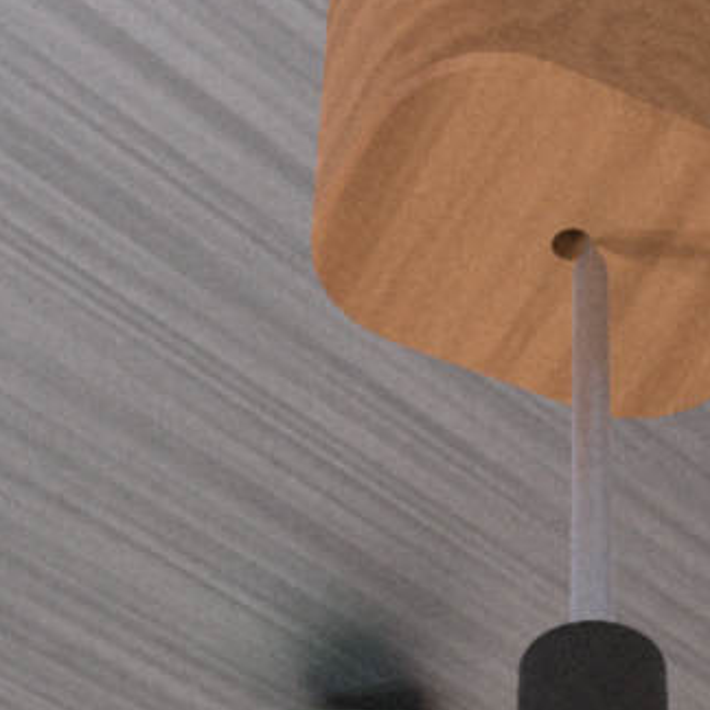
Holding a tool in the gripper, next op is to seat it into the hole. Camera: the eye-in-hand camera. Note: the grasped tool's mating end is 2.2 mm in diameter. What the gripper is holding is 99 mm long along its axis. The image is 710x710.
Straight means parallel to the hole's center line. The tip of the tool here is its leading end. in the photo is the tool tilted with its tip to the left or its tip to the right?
right

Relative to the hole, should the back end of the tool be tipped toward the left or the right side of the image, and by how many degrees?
Toward the right side, 3 degrees

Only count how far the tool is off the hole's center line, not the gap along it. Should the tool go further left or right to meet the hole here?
left

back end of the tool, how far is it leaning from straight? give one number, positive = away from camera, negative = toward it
-4°

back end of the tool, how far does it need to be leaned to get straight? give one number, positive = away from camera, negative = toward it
+4°

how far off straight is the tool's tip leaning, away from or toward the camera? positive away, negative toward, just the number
+4°
